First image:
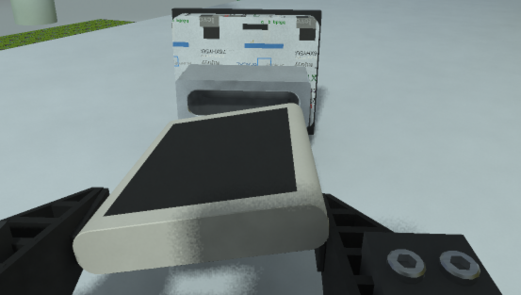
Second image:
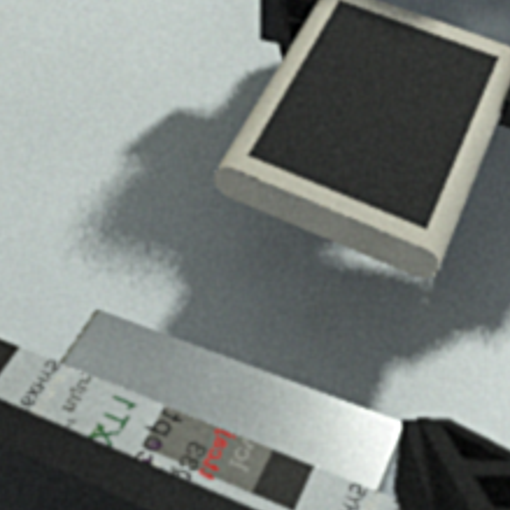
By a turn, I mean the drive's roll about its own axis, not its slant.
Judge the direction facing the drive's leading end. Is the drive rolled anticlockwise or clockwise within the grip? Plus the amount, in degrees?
clockwise, 10°
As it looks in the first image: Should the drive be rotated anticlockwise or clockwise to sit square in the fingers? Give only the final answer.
clockwise
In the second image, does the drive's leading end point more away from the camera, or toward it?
toward
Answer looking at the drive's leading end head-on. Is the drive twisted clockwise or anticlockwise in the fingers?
clockwise
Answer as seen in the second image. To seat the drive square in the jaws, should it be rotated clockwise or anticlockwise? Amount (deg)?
anticlockwise, 10°
